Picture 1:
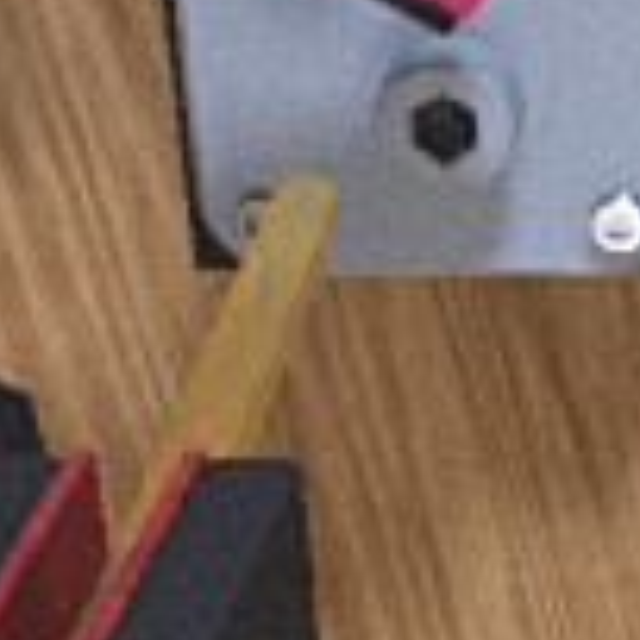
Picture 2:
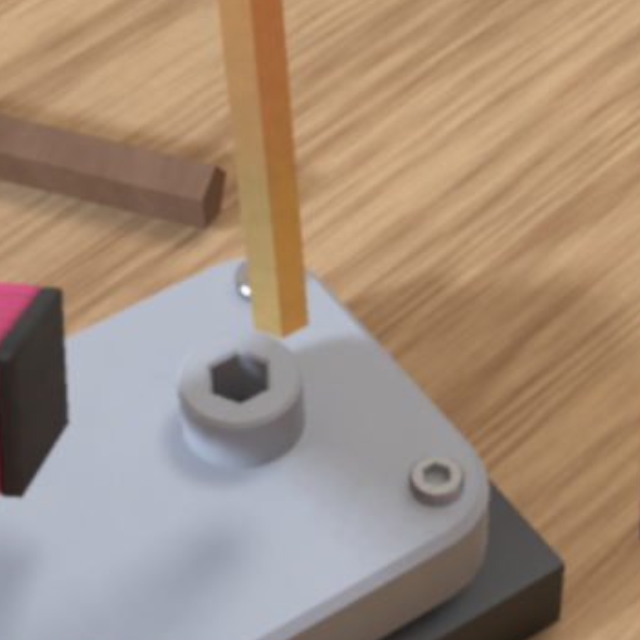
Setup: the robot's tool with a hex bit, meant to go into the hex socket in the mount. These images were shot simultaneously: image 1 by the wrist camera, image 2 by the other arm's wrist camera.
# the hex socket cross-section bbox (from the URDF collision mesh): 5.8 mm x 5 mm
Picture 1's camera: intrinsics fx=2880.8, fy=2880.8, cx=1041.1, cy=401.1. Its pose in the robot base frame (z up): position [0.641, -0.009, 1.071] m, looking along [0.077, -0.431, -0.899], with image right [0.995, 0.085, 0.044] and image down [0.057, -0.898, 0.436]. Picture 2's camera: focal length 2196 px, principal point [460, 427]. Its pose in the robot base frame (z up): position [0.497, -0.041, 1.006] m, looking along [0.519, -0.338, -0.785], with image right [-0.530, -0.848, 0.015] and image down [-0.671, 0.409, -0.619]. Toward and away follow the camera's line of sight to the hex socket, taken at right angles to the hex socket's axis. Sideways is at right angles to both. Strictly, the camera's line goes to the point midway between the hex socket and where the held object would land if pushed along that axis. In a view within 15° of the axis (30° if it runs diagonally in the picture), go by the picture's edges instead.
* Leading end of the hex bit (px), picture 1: [308, 204]
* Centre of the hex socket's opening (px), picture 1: [443, 130]
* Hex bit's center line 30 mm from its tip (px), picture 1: [235, 379]
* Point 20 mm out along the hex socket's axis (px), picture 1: [403, 227]
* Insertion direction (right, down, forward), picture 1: [-0.04, -0.44, 0.90]
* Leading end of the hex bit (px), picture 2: [280, 317]
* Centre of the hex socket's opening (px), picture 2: [239, 376]
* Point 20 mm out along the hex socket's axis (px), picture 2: [223, 219]
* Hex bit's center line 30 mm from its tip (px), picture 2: [253, 31]
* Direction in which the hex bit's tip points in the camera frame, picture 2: [0.00, 0.64, 0.77]
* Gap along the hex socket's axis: 14.9 mm
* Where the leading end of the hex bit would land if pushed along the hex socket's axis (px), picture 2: [289, 431]
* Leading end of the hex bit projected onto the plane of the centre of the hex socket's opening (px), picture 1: [343, 133]
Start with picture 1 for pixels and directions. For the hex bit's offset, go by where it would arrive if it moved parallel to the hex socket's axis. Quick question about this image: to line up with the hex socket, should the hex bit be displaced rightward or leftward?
It should be displaced rightward.
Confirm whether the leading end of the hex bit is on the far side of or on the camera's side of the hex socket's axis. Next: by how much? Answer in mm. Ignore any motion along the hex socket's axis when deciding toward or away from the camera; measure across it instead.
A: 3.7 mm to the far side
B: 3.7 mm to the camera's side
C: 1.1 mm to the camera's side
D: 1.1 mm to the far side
A
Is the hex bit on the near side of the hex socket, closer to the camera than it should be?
No
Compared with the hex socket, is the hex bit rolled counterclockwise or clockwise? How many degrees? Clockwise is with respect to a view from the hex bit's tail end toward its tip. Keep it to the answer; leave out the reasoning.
0°
